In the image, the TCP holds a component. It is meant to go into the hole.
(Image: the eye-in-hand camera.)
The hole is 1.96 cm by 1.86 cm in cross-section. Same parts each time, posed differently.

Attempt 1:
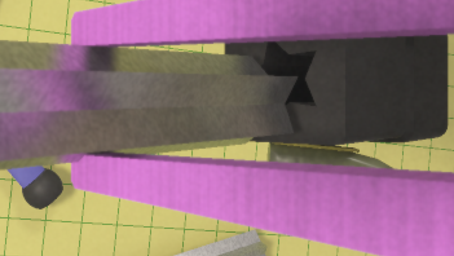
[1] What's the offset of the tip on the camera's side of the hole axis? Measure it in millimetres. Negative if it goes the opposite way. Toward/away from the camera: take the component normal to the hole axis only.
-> -0.3
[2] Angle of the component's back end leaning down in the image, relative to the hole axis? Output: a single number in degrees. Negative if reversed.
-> 0.0
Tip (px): (261, 101)
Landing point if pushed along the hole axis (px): (280, 101)

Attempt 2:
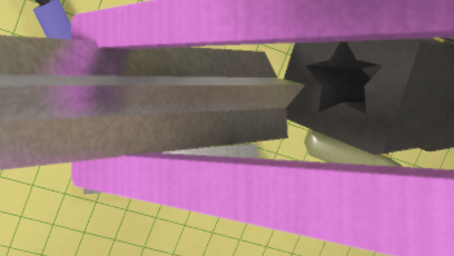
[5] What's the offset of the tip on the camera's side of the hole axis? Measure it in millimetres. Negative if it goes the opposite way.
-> -4.7
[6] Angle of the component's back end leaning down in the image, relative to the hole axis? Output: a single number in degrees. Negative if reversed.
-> 0.4
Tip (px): (263, 98)
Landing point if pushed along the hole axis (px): (324, 97)

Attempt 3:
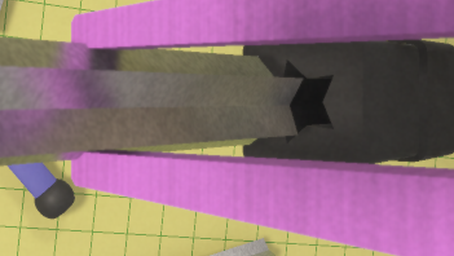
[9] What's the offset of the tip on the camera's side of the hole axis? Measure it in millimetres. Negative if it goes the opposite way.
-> 0.0
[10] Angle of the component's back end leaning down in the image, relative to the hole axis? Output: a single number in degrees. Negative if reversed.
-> -0.5
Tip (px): (266, 102)
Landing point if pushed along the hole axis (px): (299, 101)

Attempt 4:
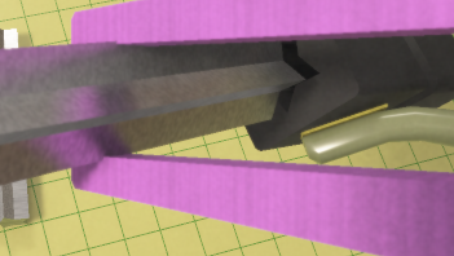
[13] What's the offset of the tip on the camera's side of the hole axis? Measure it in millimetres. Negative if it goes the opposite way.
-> 2.3
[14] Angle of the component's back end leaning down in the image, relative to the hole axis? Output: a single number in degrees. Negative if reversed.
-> 3.0
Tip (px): (262, 72)
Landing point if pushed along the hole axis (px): (288, 71)

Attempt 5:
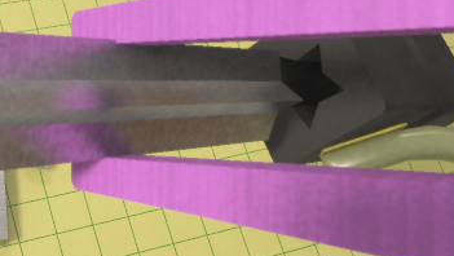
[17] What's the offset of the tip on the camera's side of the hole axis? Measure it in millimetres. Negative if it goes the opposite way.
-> -3.1
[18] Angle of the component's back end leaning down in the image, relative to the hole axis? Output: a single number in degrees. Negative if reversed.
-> 0.3
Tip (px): (260, 93)
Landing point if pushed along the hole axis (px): (289, 93)

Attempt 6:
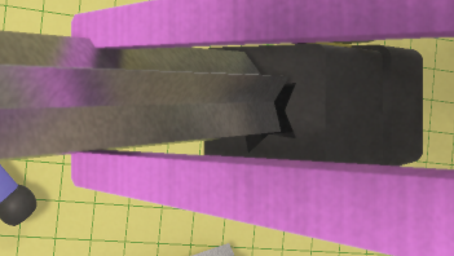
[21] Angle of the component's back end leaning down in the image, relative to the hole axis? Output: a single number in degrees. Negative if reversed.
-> -0.1
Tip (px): (250, 97)
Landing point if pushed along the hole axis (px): (261, 97)

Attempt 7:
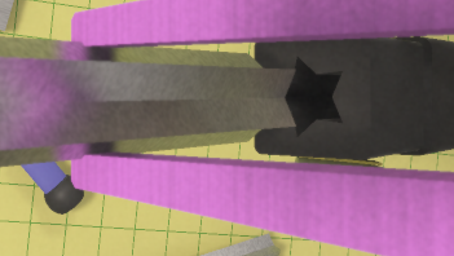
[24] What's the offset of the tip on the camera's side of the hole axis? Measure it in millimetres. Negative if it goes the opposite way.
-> 0.0
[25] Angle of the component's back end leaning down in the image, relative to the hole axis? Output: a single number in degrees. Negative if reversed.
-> 0.0
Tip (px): (261, 97)
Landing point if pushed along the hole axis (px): (309, 96)

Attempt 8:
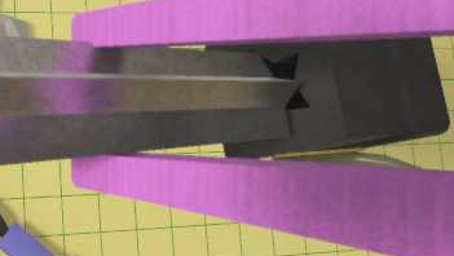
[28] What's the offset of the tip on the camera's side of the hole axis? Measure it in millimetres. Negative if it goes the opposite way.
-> 0.5
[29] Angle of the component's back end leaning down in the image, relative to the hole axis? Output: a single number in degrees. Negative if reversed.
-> 0.0
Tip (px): (262, 100)
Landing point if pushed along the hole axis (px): (273, 100)
